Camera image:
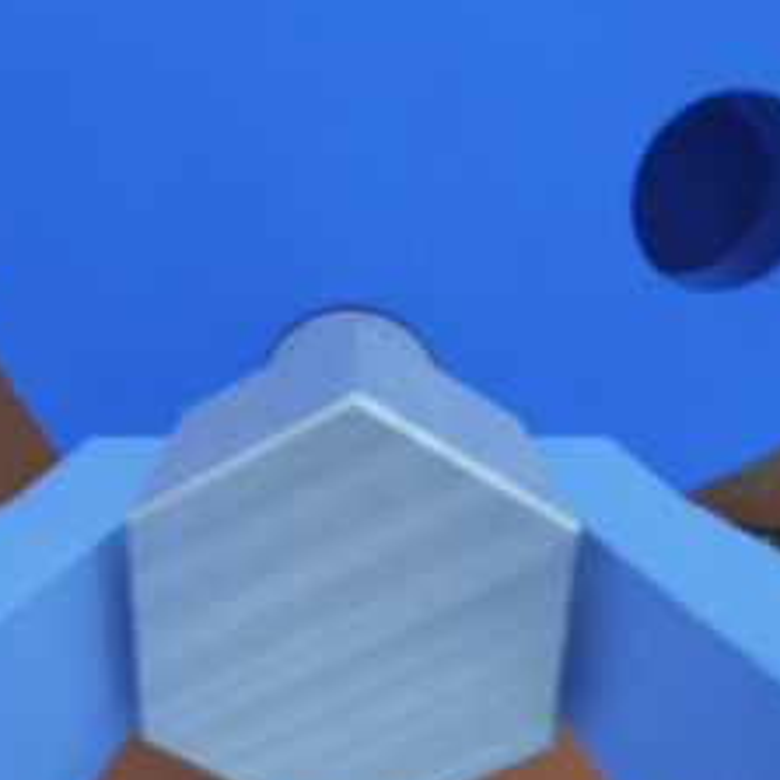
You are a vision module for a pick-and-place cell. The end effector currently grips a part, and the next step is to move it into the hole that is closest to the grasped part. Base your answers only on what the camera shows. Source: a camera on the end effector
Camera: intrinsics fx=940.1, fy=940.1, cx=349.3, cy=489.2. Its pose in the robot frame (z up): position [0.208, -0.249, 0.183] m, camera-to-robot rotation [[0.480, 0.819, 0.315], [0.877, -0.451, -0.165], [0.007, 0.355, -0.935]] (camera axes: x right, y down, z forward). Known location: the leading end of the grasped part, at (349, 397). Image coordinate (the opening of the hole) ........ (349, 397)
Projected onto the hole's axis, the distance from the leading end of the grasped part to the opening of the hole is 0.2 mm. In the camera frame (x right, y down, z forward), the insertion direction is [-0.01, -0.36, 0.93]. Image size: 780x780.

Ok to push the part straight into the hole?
Yes. It's lined up and straight, so guide it straight in.
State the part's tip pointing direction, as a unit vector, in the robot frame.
[0.00, 0.01, -1.00]
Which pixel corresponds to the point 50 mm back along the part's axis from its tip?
(349, 545)
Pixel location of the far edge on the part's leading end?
(351, 467)
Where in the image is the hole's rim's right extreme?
(441, 394)
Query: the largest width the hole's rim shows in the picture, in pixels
183 px
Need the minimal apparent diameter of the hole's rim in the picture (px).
176 px
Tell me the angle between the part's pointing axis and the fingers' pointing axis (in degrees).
0.0°
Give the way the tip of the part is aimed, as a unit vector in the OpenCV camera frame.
[0.00, -0.36, 0.93]
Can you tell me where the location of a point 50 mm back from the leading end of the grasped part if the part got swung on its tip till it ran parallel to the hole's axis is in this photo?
(353, 545)
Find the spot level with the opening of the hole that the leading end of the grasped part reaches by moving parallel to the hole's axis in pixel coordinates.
(349, 396)
